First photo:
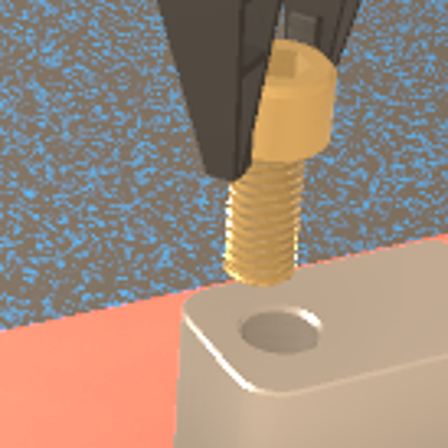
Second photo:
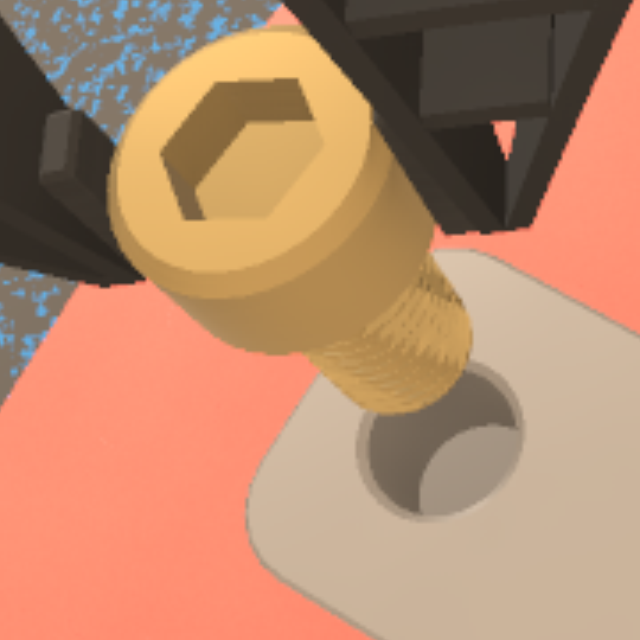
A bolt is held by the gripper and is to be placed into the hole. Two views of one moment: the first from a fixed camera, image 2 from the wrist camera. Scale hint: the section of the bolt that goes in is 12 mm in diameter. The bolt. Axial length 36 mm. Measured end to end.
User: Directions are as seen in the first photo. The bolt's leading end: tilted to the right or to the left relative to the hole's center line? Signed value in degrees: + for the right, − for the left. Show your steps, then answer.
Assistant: Leading end at [259, 268]
30 mm back along its center line: [273, 99]
If it were straight, that would be at [273, 99]
The difference has a component of 0.0 px to the left
At about 6.52 px/mm, that's 0.0 / 6.52 = 0.0 mm
Its upper end leans asin(0.0 / 30) = 0° that way
=> 0

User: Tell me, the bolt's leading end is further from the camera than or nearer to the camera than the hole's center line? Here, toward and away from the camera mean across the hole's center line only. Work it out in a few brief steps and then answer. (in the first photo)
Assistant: The first photo: leading end at [259, 268], hole at [280, 328]
The second photo: leading end at [402, 346], hole at [439, 438]
Let g be the gap along the axis, d the offset away from the first photo's camera, and s the offset to the right in the first photo
s ≈ -4.4 mm
In the first photo it looks 9.3 mm out along the axis: 0.84 g + 0.54 d = 9.3
In the second photo it looks 2.7 mm across the axis (right is positive): 0.97 d - 0.24 s = 2.7
Solving: g = 10.0 mm, d = 1.7 mm
=> Further

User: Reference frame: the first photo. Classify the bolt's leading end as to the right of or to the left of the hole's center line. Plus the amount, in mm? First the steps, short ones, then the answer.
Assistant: Leading end at [259, 268], hole at [280, 328]
Gap along the axis ≈ 10.0 mm
Pushed straight in, it lands at [254, 321]
Its miss has a component of 26.5 px to the left
Scale that way ≈ 6.02 px/mm
Offset = 26.5 / 6.02 = 4.4 mm
=> Left, 4.4 mm

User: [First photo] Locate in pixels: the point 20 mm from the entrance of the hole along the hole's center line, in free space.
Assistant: [290, 222]

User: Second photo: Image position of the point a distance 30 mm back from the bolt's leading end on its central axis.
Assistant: [273, 188]

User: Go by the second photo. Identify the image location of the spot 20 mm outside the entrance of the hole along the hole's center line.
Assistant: [369, 360]

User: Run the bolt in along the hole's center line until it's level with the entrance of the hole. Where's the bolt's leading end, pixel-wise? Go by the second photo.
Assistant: [435, 386]
